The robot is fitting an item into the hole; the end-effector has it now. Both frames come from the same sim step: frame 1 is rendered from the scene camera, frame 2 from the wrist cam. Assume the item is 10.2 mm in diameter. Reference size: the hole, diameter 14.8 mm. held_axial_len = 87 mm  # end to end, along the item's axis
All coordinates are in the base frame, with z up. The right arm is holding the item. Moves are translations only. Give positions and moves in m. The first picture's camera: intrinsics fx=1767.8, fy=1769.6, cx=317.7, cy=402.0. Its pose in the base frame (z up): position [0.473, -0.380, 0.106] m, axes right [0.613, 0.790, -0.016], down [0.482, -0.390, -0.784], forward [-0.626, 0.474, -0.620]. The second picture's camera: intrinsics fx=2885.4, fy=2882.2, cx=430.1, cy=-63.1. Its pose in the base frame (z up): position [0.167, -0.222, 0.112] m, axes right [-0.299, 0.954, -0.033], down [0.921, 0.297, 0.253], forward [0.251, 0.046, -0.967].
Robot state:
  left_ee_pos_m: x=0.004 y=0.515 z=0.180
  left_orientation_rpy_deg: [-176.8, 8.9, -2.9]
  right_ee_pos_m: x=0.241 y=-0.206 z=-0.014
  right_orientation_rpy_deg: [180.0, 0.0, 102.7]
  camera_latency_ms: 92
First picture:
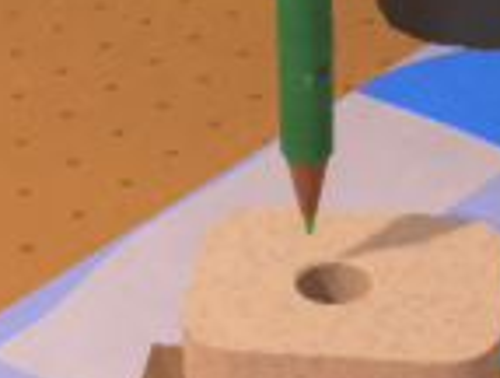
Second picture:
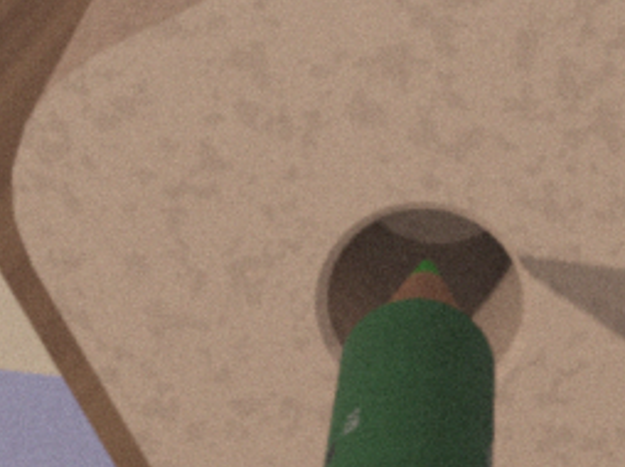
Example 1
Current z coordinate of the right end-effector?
-0.014
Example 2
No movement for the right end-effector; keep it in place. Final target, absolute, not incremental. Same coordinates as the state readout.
x=0.241 y=-0.206 z=-0.014
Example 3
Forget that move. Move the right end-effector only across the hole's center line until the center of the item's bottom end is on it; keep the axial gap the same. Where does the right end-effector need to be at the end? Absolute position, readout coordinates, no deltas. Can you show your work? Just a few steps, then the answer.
Now at x=0.241 y=-0.206 z=-0.014
Move by x=0.006 y=0.001 z=0.000
x: 0.241 + 0.006 = 0.247
y: -0.206 + 0.001 = -0.205
z: -0.014 + 0.000 = -0.014
=> x=0.247 y=-0.205 z=-0.014
